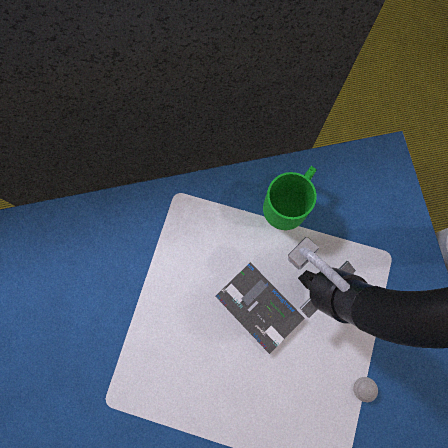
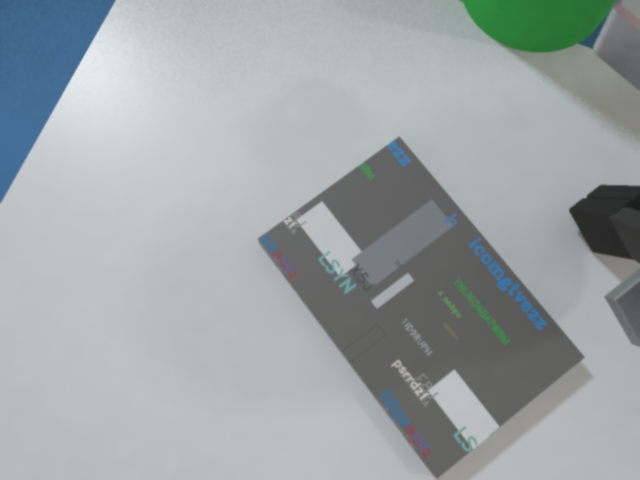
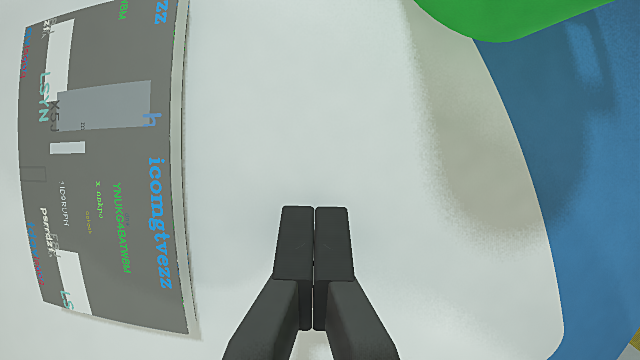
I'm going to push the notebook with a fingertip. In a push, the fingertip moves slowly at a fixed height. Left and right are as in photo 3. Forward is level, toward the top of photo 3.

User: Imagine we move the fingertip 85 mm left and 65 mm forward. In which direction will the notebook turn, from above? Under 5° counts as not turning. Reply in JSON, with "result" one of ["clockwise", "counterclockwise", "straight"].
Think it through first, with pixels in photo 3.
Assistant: The push goes from (314, 235) to (101, 67).
In photo 3, it goes mostly left.
The center of mass is at (88, 168).
The push's line passes above the center of mass.
Pushing left, above the center of mass, turns it counterclockwise.
Answer: {"result": "counterclockwise"}

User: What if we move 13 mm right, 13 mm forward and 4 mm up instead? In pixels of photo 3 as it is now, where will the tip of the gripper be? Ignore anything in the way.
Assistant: (352, 202)
